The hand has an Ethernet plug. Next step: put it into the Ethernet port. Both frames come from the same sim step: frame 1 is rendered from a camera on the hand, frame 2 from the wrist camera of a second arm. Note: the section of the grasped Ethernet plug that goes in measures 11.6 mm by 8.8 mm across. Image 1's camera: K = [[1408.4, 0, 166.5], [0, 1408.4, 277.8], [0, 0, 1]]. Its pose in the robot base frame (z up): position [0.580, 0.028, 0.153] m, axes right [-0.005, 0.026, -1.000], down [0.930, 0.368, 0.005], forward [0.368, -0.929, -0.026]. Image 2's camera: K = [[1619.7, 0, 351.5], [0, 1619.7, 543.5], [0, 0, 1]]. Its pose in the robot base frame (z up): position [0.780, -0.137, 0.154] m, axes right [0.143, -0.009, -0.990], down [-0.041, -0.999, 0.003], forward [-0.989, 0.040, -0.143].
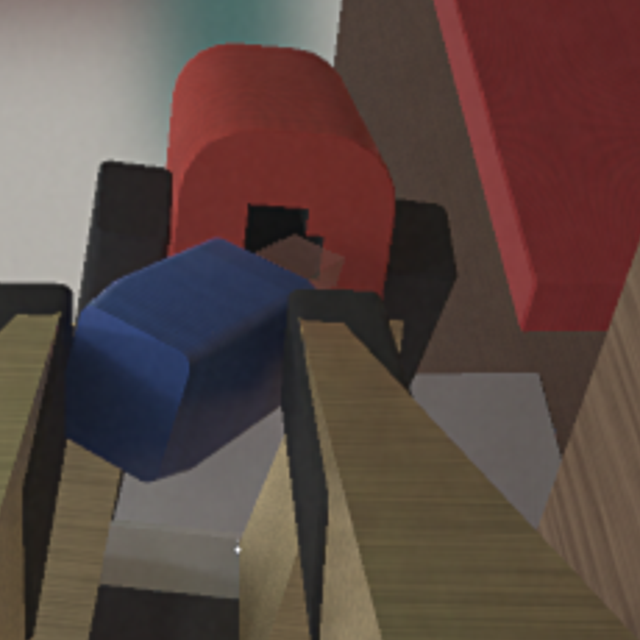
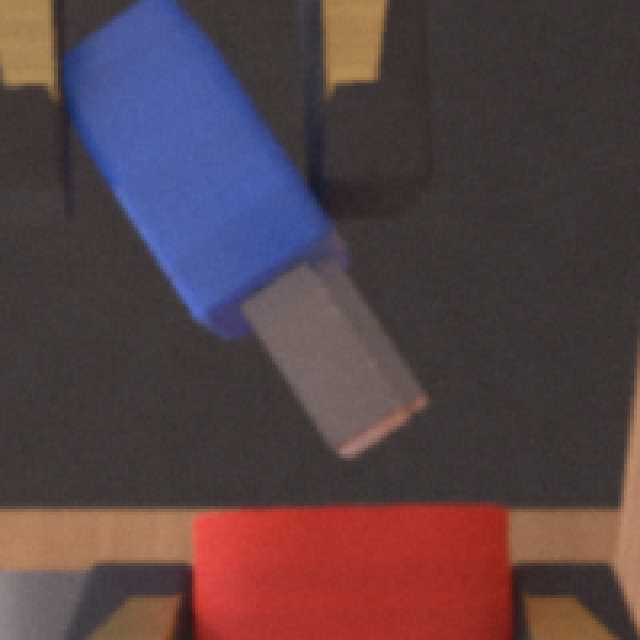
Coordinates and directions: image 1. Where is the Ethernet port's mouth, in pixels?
(273, 254)
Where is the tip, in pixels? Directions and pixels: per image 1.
(305, 290)
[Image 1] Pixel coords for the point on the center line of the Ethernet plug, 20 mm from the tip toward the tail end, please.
(223, 336)
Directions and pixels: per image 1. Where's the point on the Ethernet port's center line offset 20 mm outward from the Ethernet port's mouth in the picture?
(287, 320)
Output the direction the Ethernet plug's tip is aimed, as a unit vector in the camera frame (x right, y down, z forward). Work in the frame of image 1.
[0.50, -0.23, 0.83]
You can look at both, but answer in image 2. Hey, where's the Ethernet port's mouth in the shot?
(336, 518)
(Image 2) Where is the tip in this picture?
(374, 434)
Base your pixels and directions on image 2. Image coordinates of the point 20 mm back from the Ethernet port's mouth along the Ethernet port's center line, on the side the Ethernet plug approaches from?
(330, 291)
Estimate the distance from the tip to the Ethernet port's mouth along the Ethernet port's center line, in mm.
7.2 mm
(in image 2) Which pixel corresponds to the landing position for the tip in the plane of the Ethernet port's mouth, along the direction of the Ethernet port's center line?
(376, 516)
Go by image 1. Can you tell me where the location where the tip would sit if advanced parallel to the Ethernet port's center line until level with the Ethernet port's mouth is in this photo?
(299, 267)
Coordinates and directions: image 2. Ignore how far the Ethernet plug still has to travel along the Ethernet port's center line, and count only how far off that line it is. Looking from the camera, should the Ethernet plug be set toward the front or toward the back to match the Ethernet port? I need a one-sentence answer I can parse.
It should be set toward the back.
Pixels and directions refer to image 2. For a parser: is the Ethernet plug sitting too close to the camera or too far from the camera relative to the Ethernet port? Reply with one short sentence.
It is too close to the camera.
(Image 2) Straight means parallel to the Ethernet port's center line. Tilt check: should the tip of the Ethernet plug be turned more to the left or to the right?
left
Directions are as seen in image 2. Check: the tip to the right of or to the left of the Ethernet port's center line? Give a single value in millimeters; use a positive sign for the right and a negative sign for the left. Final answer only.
3.5
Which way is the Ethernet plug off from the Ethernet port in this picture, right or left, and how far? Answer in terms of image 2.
Right, 3.5 mm
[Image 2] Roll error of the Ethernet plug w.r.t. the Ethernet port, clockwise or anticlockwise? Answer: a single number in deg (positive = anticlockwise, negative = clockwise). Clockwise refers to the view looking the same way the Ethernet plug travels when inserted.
-10.5
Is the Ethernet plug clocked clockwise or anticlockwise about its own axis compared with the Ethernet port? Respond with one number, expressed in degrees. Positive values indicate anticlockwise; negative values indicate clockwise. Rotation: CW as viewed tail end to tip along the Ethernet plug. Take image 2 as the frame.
-10.5
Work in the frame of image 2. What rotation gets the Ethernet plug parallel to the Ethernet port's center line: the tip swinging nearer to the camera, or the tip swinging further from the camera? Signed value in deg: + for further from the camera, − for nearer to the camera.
1.0
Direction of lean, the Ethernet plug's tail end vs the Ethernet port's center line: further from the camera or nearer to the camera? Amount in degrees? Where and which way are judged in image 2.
Further, 1.0°
